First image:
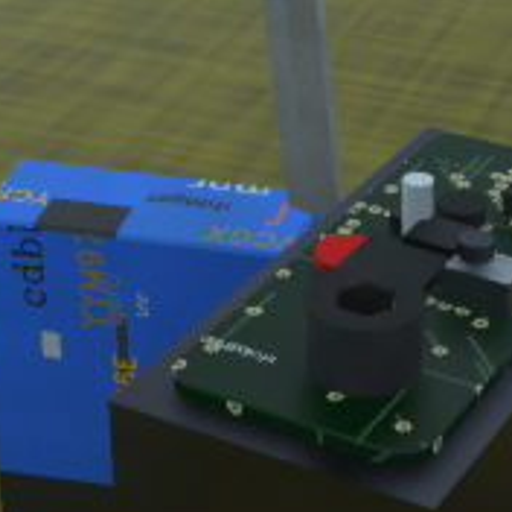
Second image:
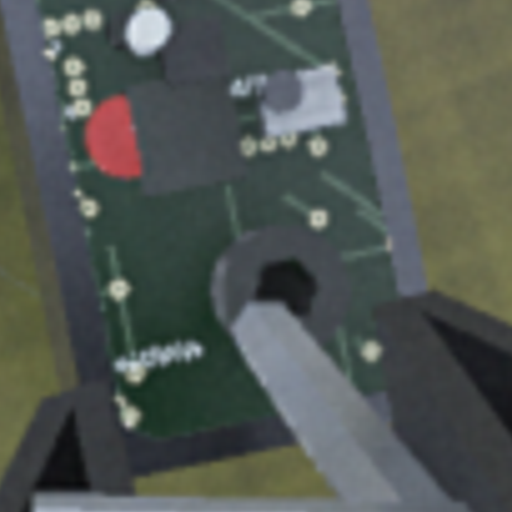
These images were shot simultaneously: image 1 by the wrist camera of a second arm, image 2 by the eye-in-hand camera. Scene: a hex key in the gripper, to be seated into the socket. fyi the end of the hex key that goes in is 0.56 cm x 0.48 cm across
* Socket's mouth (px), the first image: [365, 297]
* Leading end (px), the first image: [316, 200]
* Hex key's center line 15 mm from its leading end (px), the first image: [300, 64]
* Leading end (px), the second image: [262, 329]
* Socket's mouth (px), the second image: [286, 291]
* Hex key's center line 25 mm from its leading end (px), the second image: [313, 397]
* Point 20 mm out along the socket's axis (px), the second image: [327, 297]
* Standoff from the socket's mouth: 11 mm
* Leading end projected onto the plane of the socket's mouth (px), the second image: [244, 324]
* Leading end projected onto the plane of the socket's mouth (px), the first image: [315, 295]
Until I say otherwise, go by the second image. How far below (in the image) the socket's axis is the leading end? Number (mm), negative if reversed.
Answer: 3
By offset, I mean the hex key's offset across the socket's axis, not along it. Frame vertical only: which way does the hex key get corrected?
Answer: Toward the top
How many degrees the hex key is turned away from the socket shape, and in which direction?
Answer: 13.2° clockwise
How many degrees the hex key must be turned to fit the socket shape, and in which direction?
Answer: 13.2° counterclockwise
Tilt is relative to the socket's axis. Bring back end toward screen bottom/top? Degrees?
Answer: Toward screen top, 8.6°
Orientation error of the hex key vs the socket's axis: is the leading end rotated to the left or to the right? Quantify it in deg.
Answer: 0.1 deg right
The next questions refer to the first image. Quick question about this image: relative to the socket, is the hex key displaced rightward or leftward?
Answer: It's displaced leftward.
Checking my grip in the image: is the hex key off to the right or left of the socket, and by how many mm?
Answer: Left, 5 mm
